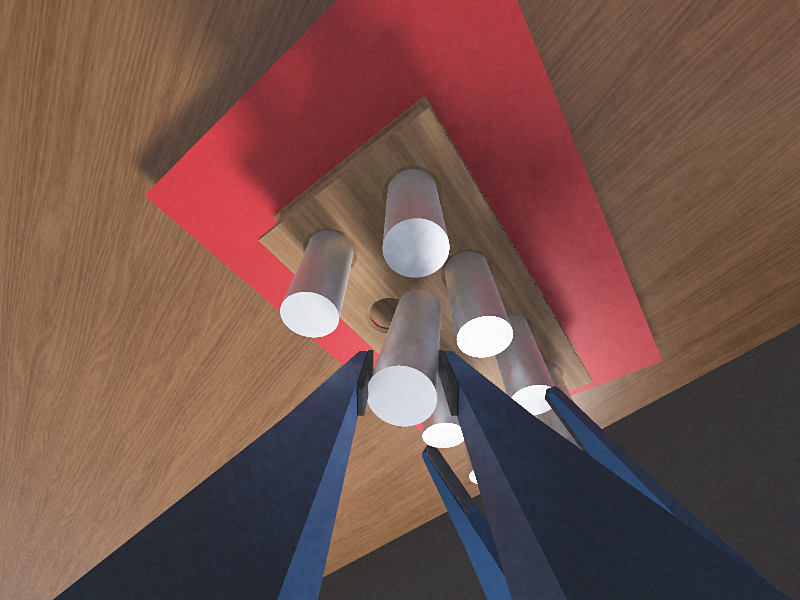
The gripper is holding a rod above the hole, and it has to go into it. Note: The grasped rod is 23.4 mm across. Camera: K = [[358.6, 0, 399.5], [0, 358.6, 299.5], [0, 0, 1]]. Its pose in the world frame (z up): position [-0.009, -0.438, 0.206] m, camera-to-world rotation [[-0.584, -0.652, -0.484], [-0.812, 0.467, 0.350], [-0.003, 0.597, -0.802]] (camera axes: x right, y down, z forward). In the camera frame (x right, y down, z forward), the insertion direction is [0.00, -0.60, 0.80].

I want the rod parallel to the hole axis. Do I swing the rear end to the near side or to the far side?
far side

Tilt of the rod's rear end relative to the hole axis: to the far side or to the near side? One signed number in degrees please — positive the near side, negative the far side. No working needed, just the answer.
17

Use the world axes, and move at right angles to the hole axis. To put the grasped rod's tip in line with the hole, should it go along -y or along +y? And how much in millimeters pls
21.3 mm +y

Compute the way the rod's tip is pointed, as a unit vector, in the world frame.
[-0.30, 0.07, -0.95]

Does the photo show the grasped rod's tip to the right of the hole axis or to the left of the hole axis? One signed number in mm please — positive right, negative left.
16.4

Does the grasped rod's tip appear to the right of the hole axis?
yes

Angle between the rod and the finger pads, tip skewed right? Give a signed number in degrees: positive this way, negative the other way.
7

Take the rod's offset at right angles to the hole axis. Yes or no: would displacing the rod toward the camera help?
No

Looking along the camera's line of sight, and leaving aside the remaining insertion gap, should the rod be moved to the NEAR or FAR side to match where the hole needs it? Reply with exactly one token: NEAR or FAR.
FAR

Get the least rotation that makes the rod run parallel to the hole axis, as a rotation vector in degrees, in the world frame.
[-4, -18, 0]

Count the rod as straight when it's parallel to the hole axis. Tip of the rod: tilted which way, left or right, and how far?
7° to the right

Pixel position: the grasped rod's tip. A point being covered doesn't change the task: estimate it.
(419, 310)

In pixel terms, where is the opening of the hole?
(389, 315)

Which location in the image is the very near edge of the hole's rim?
(389, 299)

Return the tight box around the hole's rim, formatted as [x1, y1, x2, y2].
[369, 299, 410, 331]

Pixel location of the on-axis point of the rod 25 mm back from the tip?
(415, 329)

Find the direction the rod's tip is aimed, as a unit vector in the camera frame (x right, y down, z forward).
[0.12, -0.34, 0.93]

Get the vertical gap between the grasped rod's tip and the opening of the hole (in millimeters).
12.2

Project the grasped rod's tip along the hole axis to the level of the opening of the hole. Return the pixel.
(418, 296)

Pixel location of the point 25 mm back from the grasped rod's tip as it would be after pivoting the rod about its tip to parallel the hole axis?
(421, 342)

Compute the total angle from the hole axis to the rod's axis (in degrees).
18
